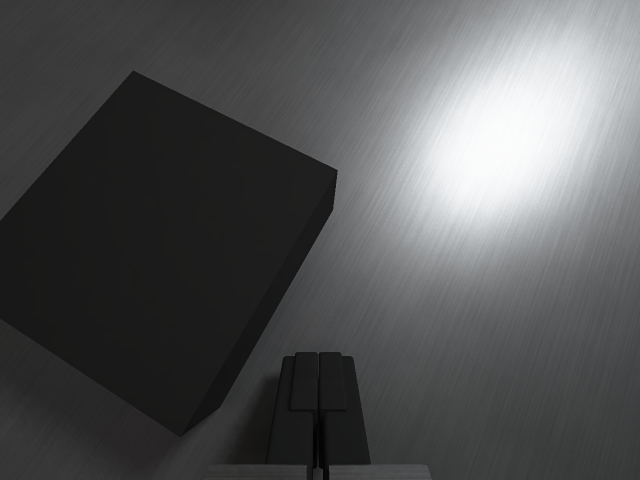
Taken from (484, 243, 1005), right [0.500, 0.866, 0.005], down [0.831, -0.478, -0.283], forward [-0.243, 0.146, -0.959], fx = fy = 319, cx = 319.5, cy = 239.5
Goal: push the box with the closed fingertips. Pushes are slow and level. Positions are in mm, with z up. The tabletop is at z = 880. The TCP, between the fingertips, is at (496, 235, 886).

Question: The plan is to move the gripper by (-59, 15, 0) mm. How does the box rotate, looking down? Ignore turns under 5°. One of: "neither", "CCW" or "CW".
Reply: CCW

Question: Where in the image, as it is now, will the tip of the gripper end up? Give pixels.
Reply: (276, 218)

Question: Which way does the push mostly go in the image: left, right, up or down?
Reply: up

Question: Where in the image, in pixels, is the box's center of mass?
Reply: (176, 239)

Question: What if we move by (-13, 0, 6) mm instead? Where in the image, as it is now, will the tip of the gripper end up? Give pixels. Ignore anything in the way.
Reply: (299, 345)
